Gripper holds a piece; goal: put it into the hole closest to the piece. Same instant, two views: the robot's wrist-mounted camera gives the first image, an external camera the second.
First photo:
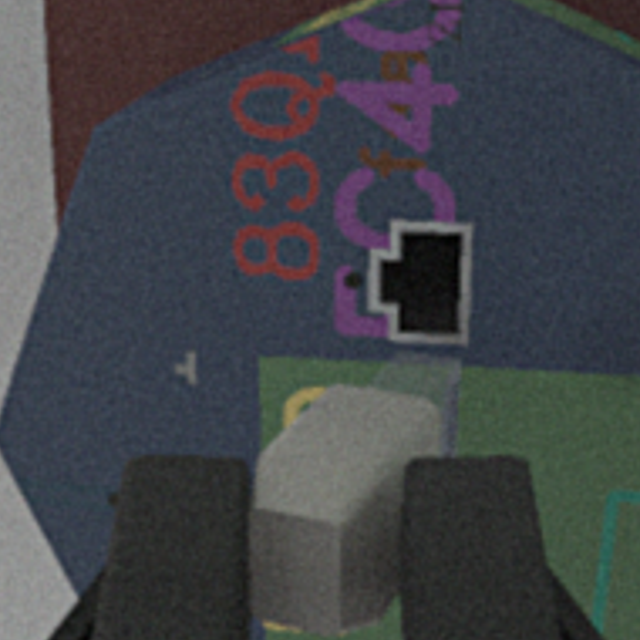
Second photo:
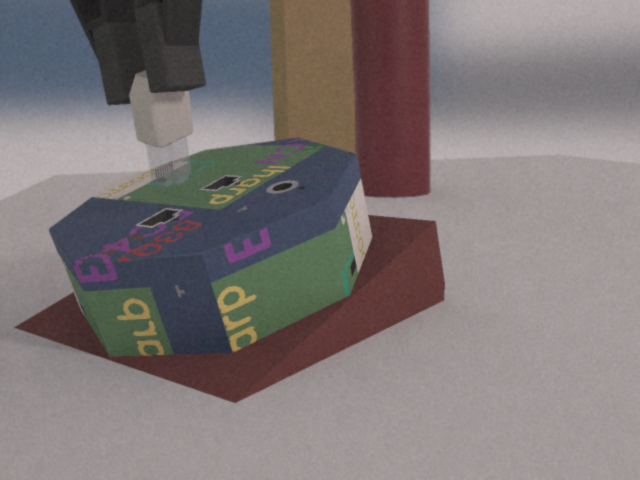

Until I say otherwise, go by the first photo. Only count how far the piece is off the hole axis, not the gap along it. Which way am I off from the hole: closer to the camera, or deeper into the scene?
Deeper into the scene.
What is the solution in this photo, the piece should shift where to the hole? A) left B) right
A
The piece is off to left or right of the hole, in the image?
Right
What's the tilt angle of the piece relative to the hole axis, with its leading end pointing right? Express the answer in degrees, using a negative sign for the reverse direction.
14
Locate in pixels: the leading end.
(428,405)
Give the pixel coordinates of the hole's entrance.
(429,283)
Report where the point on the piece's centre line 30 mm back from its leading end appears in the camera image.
(322,538)
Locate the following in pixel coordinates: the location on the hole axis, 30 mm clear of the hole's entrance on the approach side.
(408,393)
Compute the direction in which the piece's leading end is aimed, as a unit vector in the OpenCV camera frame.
[0.39, -0.36, 0.85]
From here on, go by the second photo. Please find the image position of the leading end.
(172,178)
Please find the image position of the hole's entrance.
(159,217)
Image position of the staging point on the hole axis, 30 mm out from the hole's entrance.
(130,129)
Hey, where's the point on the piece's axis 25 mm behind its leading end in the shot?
(161,106)
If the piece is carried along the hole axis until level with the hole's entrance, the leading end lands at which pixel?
(180,204)
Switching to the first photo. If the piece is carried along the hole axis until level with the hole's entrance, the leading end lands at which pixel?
(434,370)
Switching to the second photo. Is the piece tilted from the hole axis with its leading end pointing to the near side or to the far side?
far side
